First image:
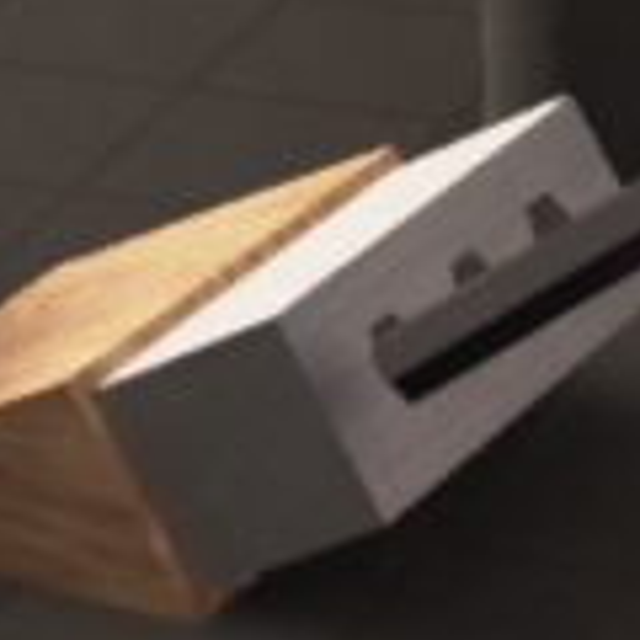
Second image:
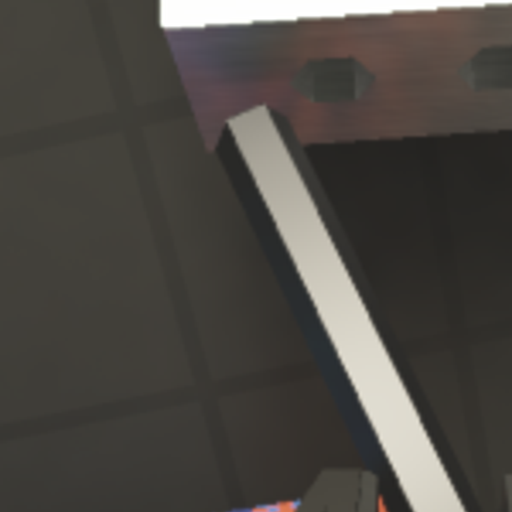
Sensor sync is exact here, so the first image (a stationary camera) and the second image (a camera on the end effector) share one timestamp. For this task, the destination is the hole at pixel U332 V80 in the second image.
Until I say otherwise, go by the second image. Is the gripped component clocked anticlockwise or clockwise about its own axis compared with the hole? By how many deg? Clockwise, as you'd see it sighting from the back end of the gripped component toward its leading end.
Anticlockwise, 1°
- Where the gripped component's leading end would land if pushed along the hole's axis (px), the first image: [357, 387]
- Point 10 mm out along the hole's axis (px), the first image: [486, 318]

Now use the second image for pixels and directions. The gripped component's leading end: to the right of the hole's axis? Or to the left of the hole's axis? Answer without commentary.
Left

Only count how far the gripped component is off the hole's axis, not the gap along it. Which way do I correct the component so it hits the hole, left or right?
right

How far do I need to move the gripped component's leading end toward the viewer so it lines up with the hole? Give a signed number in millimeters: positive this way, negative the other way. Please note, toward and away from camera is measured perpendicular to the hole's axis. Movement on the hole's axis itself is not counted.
0.5
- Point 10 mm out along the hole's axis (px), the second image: [339, 187]

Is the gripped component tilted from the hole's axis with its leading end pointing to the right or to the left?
Left

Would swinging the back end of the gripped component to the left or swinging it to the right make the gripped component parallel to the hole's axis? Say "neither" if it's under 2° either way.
Left
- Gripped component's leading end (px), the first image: [392, 373]
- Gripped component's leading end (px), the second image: [249, 129]
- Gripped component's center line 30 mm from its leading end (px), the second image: [390, 421]
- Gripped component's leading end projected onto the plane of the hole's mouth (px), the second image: [247, 87]
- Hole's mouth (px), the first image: [399, 353]
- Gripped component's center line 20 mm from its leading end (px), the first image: [587, 256]

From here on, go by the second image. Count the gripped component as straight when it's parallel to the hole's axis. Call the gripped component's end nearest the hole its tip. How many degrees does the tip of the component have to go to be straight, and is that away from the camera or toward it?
7°, toward the camera

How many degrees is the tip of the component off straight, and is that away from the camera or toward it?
7°, away from the camera
